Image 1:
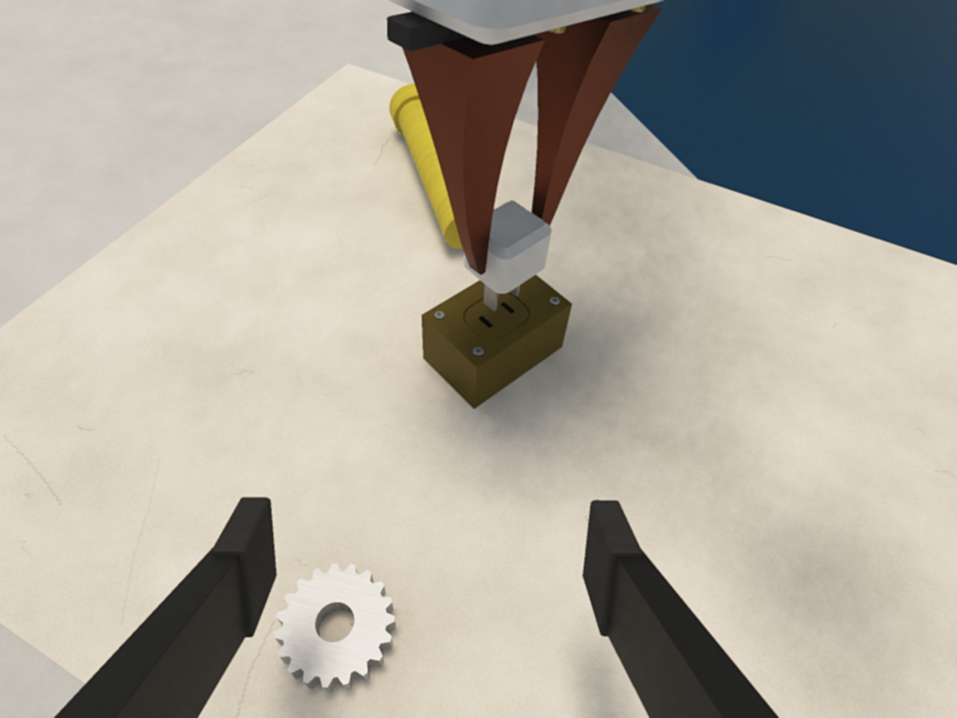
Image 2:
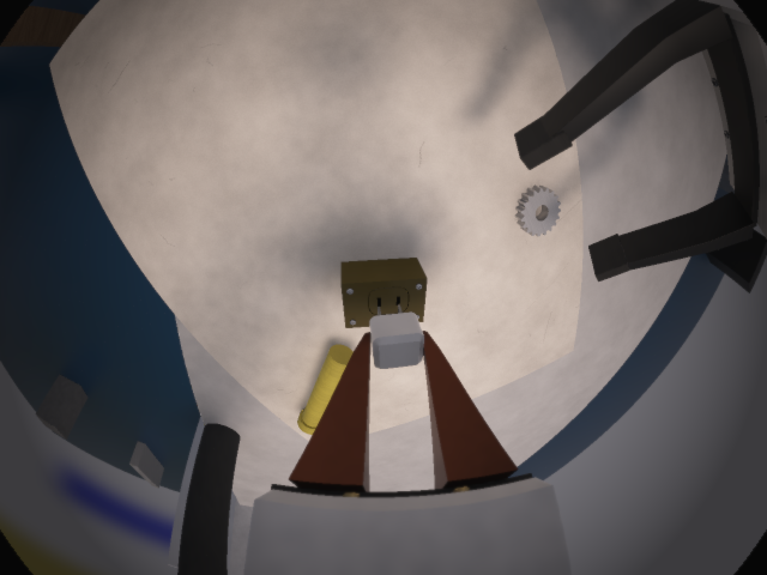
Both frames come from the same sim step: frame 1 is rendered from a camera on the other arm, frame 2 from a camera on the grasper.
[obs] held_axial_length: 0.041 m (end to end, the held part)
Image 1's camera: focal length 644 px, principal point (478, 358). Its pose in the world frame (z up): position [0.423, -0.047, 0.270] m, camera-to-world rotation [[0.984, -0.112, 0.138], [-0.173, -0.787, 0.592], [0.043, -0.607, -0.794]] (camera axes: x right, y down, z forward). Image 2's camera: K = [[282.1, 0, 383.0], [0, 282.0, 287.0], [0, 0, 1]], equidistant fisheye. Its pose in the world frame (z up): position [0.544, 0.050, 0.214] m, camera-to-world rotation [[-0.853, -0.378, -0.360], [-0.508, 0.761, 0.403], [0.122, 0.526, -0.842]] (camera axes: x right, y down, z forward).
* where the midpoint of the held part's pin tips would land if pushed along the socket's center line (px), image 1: (499, 313)
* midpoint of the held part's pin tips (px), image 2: (388, 309)
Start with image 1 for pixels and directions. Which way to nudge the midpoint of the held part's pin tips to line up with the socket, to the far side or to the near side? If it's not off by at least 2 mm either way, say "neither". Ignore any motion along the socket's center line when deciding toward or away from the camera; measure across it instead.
neither
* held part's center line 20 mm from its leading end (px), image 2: (393, 329)
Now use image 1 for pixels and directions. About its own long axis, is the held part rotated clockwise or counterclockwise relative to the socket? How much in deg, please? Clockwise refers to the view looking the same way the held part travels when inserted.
counterclockwise, 1.5 degrees
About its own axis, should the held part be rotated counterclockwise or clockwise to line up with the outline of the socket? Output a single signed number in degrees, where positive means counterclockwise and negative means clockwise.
-1.5
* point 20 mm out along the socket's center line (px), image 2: (393, 320)
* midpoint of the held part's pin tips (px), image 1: (501, 299)
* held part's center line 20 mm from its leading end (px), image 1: (504, 264)
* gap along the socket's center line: 9.2 mm
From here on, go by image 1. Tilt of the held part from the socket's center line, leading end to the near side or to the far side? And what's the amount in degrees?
0.0 degrees
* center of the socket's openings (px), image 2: (388, 301)
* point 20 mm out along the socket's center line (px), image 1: (499, 281)
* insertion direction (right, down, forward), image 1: [-0.04, 0.61, 0.79]
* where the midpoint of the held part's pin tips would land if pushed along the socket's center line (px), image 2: (386, 301)
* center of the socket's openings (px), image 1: (496, 314)
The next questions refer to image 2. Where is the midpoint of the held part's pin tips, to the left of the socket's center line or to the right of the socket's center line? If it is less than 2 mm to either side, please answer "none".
none
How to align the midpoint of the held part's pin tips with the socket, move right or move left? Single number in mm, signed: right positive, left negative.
1.1
